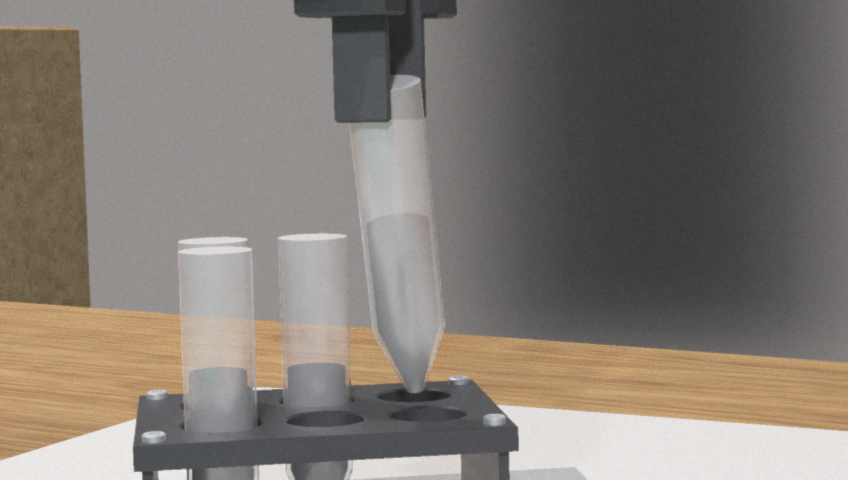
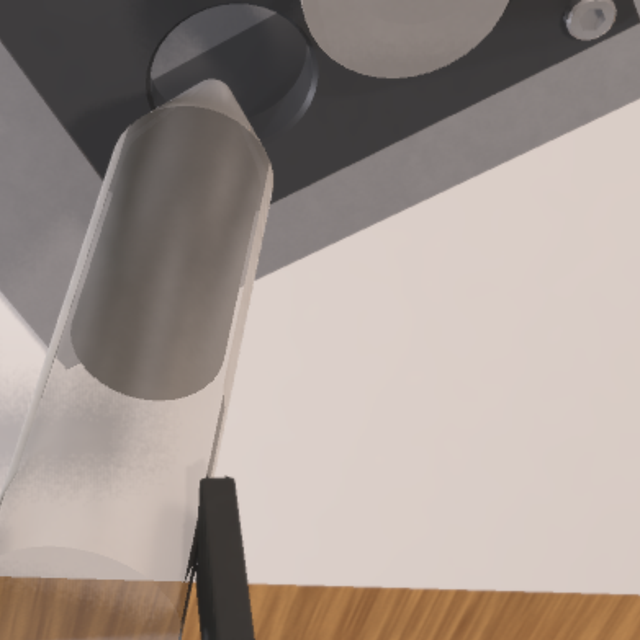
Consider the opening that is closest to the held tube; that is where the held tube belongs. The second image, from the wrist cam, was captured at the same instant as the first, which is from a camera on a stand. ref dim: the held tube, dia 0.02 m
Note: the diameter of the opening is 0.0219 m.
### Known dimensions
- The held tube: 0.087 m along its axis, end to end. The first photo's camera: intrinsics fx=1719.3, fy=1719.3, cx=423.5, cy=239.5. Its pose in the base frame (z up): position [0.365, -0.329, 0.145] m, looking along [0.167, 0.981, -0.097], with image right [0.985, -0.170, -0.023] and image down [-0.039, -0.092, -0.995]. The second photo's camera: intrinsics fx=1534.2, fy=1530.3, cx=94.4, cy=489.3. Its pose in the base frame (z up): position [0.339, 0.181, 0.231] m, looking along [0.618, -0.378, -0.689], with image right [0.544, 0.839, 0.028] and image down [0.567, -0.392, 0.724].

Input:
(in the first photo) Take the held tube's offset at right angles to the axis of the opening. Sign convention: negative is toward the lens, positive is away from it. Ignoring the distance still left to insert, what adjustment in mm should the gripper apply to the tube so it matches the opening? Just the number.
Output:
2.1

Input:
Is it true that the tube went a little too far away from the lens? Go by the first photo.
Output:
No

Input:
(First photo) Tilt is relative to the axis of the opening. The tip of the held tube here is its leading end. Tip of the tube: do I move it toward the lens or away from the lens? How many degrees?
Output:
Toward the lens, 12°

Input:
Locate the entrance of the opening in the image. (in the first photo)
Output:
(428, 413)

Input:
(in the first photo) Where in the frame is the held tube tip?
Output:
(415, 389)

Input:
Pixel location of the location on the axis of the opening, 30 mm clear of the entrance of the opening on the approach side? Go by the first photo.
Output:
(425, 307)

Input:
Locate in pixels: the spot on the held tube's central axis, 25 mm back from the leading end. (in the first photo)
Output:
(406, 305)

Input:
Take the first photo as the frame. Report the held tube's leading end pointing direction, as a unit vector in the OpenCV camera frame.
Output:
[0.10, 0.95, 0.30]

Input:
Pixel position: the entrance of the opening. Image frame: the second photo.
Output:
(231, 80)

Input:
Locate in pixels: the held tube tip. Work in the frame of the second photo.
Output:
(212, 96)

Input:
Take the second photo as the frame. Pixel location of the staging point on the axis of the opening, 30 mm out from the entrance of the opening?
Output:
(254, 215)

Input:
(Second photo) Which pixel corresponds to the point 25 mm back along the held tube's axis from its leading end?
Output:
(182, 211)

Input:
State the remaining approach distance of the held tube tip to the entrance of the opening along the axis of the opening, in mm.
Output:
7.3 mm

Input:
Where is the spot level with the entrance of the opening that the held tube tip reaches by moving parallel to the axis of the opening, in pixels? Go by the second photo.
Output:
(208, 66)

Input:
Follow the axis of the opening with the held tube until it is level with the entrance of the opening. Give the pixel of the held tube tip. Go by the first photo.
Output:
(416, 415)
